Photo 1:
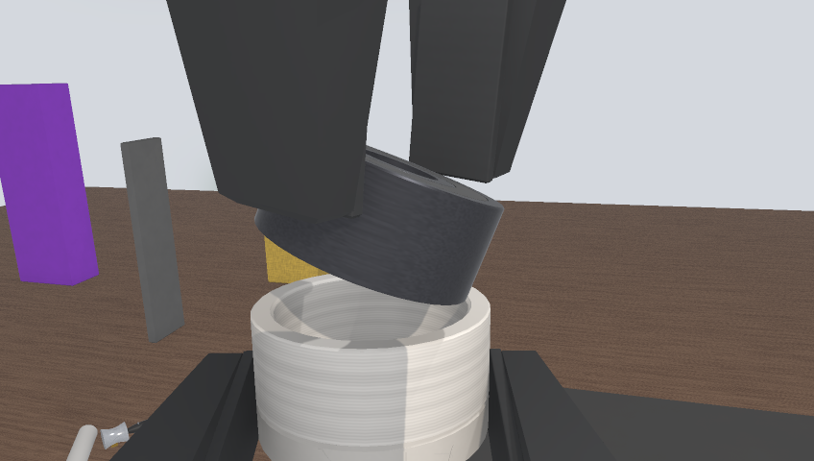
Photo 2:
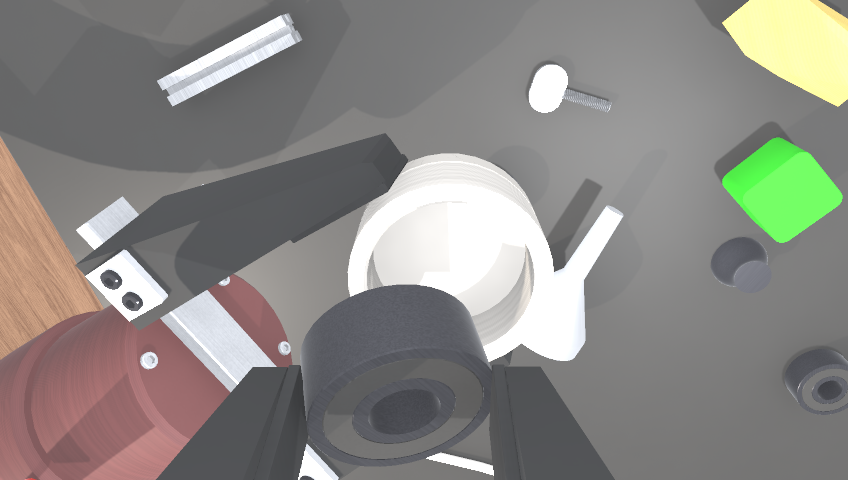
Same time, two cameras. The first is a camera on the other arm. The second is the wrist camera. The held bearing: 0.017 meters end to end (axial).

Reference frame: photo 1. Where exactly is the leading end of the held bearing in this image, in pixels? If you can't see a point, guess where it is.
[363, 254]
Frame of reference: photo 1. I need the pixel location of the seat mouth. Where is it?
[371, 302]
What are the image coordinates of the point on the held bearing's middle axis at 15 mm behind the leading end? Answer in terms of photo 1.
[394, 172]
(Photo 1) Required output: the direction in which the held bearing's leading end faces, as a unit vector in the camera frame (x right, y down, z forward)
[-0.36, 0.92, 0.16]
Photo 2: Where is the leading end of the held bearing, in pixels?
[389, 348]
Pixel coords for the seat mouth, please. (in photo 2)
[450, 282]
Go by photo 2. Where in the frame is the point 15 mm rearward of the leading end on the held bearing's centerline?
[403, 406]
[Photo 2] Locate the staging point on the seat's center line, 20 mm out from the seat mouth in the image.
[452, 327]
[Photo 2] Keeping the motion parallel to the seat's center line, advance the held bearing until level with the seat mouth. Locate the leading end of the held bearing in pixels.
[393, 316]
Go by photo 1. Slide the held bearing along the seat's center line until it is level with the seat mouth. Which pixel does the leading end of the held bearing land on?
[365, 332]
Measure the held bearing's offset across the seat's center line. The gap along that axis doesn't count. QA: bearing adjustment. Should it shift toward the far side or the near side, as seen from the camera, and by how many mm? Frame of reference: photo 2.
Near side, 9.5 mm
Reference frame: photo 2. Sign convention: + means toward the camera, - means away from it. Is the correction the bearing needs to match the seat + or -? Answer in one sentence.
The correction is +.
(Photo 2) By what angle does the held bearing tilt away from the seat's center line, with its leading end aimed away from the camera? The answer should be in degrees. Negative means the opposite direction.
-17
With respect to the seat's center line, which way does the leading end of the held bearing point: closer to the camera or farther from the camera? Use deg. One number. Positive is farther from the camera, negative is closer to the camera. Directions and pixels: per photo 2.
-17
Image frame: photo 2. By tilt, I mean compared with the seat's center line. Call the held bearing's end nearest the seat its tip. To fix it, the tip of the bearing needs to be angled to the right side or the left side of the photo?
It needs to be angled to the right side.
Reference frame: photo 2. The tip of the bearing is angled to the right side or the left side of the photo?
It is angled to the left side.
